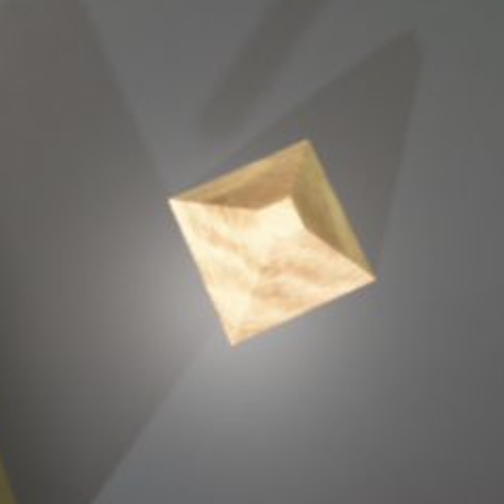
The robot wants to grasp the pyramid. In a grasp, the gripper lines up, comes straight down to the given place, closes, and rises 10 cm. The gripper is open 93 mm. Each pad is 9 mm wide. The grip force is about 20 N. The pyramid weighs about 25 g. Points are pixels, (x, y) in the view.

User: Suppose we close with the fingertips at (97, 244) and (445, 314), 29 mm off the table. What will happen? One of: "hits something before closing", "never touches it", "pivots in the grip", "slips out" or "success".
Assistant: slips out
